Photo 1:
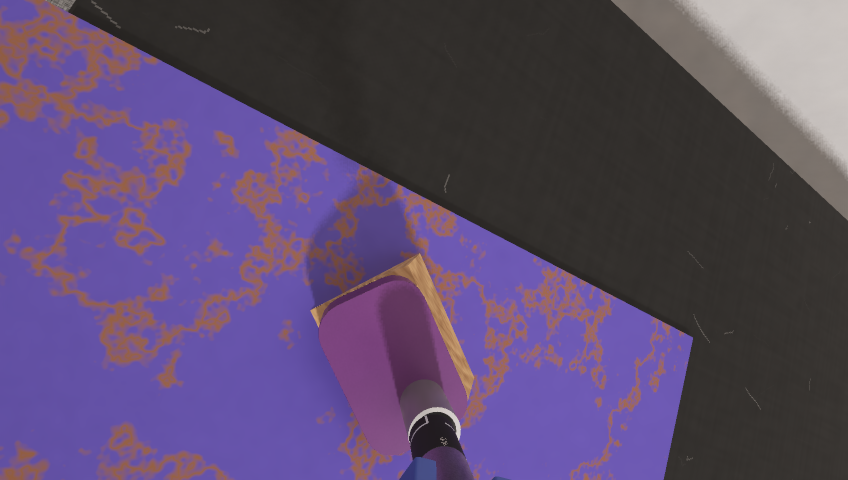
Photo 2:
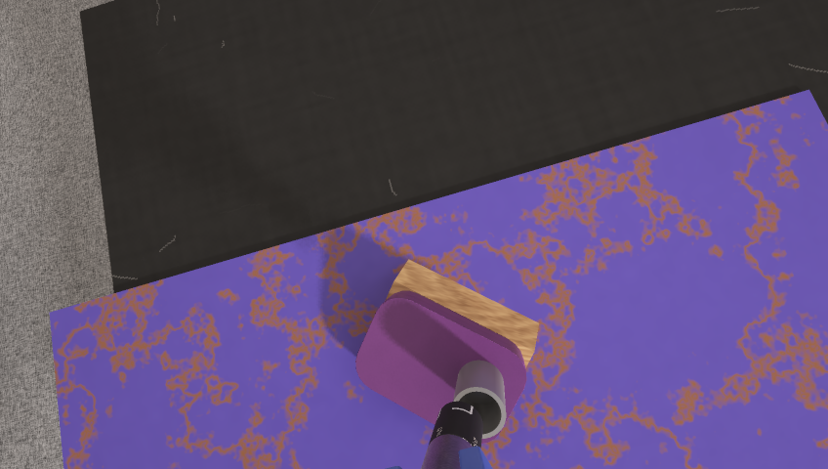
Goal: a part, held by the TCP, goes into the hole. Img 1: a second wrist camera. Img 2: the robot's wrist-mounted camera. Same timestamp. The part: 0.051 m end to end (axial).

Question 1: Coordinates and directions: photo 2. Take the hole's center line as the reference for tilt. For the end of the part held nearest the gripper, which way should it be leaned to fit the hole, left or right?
right
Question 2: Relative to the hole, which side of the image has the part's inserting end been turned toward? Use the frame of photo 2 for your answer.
Right
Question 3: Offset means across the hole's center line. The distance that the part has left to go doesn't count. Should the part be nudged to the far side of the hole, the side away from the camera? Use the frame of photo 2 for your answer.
Yes
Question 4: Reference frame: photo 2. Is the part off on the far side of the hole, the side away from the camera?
No
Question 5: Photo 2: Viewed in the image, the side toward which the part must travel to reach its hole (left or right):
Right
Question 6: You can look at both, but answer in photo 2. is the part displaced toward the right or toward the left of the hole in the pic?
toward the left
